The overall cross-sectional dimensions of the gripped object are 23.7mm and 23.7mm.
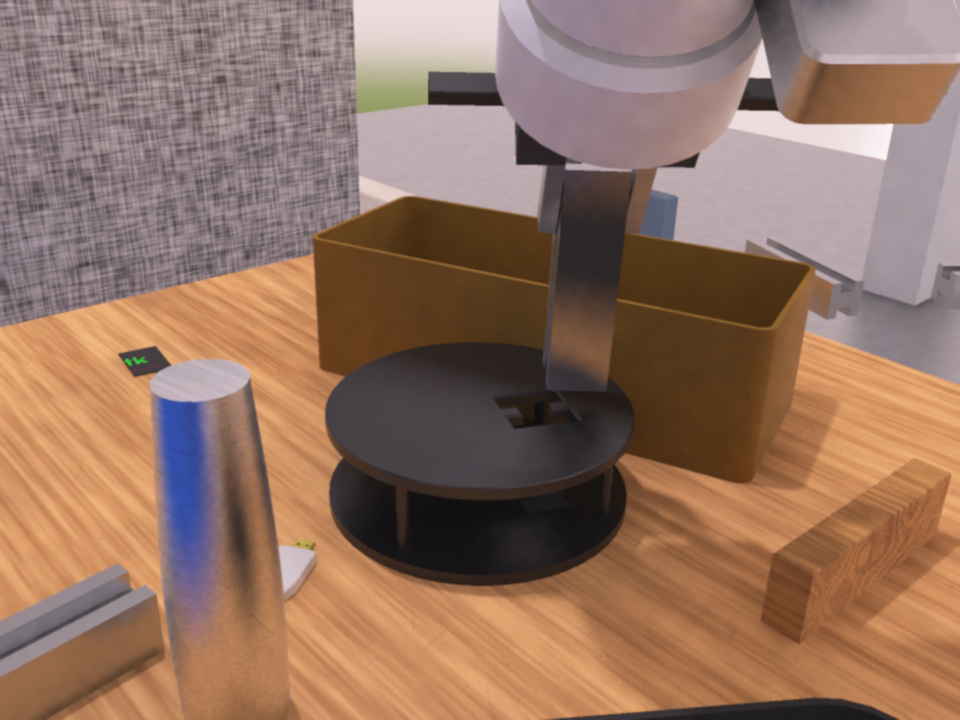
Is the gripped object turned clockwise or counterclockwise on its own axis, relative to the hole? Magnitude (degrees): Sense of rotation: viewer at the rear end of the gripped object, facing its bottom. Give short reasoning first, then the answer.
Across its bottom, its midline runs from [544, 374] to [602, 376]
Matched to the hole, that would run from [546, 379] to [600, 372]
So it's rolled about 16° clockwise
Final answer: 16° clockwise
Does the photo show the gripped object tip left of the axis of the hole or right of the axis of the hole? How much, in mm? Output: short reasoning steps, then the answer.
Bottom at [573, 375], hole at [536, 407]
Gap along the axis ≈ 12.2 mm
Pushed straight in, it lands at [571, 402]
Its miss has a component of 35.3 px right
Scale that way ≈ 2.43 px/mm
Offset = 35.3 / 2.43 = 14.5 mm
Final answer: 14.5 mm right
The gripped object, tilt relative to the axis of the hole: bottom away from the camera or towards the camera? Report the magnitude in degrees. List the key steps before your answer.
Bottom at [573, 375]
50 mm back along its center line: [584, 263]
If it were straight, that would be at [581, 259]
The difference has a component of 3.3 px towards the camera
At about 0.85 px/mm, that's 3.3 / 0.85 = 3.9 mm
Its rear end leans asin(3.9 / 50) = 4° that way, so its bottom points away from the camera
Final answer: 4° away
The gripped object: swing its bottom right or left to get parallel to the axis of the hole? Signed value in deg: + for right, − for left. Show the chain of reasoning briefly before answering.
Bottom at [573, 375]
50 mm back along its center line: [584, 263]
If it were straight, that would be at [581, 259]
The difference has a component of 2.9 px right
At about 2.6 px/mm, that's 2.9 / 2.6 = 1.1 mm
Its rear end leans asin(1.1 / 50) = 1° that way, so its bottom points left
Final answer: 1
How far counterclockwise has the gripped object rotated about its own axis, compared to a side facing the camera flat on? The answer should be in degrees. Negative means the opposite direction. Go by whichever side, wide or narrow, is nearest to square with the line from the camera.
8
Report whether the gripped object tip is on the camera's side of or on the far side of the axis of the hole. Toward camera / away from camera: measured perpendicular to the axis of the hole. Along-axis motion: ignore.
Far side
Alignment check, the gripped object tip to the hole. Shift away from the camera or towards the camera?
Towards
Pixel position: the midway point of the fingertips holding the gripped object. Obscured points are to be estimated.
[587, 223]
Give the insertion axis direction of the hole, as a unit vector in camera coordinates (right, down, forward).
[-0.02, 0.90, 0.43]
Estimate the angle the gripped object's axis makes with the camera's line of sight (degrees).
60
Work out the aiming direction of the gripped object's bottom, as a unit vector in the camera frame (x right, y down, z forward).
[-0.04, 0.87, 0.50]
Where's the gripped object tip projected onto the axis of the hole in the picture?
[537, 381]
